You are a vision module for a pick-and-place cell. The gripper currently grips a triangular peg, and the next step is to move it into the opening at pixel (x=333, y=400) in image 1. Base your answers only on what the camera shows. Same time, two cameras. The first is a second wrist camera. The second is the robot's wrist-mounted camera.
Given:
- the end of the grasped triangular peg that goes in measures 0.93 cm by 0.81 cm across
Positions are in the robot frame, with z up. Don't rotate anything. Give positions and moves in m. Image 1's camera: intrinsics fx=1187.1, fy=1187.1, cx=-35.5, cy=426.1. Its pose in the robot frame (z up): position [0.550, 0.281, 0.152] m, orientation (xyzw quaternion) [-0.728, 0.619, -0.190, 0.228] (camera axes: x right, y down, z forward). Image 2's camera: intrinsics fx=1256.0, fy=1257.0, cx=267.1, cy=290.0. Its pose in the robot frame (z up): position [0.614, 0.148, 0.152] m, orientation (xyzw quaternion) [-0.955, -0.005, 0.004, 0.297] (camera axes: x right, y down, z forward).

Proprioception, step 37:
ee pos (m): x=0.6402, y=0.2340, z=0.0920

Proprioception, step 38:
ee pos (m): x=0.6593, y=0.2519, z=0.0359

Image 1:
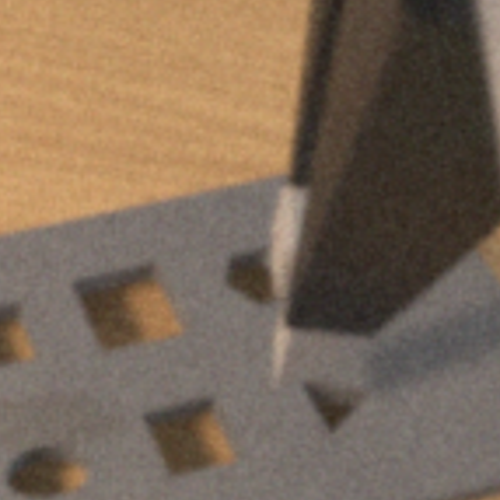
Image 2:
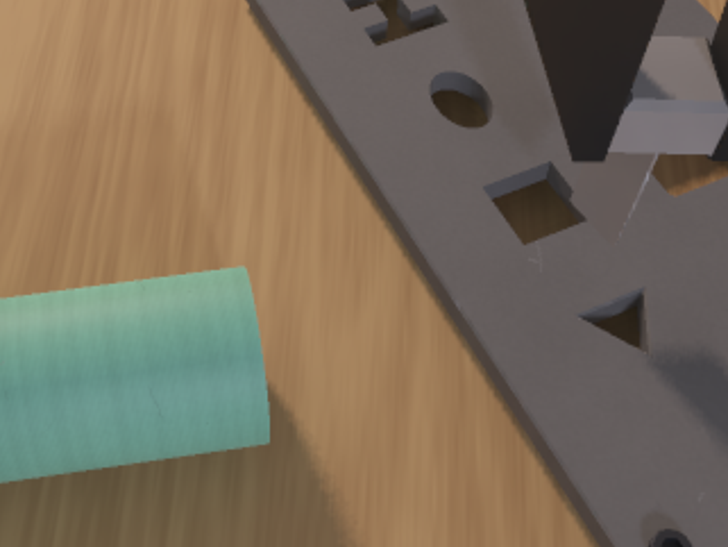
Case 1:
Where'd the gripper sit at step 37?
x=0.6402, y=0.2340, z=0.0920
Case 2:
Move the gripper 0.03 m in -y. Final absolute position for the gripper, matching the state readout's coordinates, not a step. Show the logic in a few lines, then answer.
Now at x=0.6593, y=0.2519, z=0.0359
Move by x=0.0000, y=-0.0300, z=0.0000
x: 0.6593 + 0.0000 = 0.6593
y: 0.2519 - 0.0300 = 0.2219
z: 0.0359 + 0.0000 = 0.0359
Answer: x=0.6593, y=0.2219, z=0.0359
